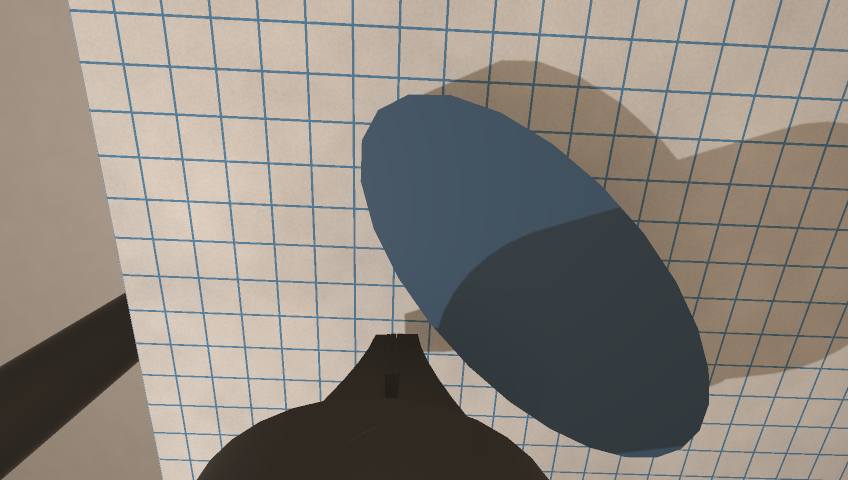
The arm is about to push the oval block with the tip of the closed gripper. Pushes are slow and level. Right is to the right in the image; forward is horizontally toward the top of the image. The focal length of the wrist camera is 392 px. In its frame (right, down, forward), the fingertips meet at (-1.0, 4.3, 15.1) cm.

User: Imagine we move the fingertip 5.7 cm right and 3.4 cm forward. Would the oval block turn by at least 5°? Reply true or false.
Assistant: false
